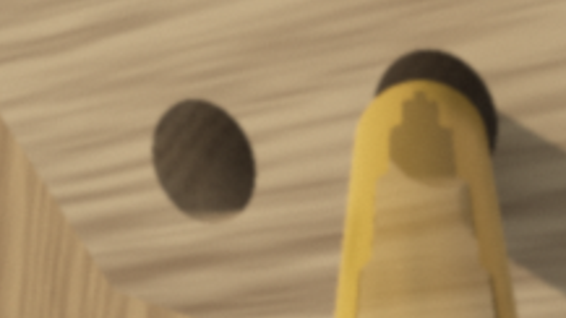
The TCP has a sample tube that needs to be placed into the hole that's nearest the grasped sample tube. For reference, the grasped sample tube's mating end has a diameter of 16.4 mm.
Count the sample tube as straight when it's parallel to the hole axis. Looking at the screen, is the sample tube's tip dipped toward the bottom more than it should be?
No
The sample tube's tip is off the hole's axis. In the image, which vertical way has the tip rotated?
Up
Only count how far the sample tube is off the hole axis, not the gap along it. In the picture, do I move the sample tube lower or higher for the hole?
Move it higher in the picture.
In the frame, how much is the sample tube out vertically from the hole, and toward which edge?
2 mm, toward the bottom edge
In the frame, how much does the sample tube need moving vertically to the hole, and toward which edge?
2 mm, toward the top edge
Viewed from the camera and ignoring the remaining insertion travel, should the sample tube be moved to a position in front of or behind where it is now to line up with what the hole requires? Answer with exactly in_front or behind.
in_front
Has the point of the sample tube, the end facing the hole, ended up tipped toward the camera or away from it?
Away from it
